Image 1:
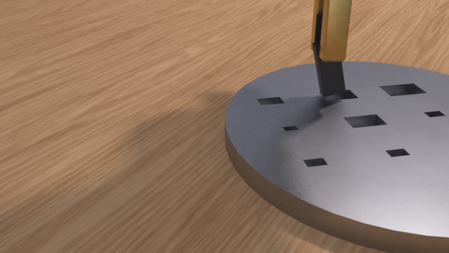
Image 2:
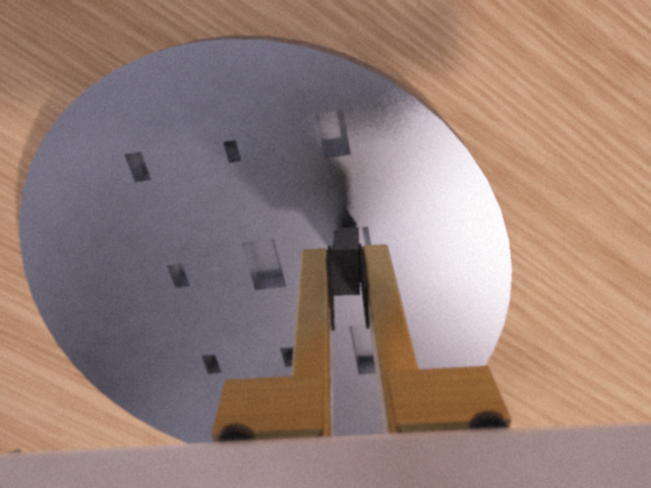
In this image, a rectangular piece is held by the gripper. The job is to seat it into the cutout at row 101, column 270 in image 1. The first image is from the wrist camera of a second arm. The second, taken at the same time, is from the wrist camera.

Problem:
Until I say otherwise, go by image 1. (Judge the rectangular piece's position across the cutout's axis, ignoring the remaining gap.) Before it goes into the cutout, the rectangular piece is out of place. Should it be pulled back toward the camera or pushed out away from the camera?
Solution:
Pulled back

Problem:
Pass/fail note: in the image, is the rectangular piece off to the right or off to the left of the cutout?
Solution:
Off to the right

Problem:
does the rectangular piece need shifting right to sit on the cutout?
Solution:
no

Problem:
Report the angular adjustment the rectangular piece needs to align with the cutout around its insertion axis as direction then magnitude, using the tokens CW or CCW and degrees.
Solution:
CCW 6.5

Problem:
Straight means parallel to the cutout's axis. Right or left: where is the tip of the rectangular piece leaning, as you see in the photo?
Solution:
right

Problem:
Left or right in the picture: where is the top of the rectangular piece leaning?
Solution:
Left

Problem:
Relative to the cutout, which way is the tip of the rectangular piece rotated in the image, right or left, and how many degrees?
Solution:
Right, 14.9 degrees

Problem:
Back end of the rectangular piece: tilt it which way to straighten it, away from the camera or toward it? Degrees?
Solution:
Away from the camera, 3.5°

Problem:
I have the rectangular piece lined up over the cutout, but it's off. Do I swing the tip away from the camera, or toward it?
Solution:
Toward the camera.
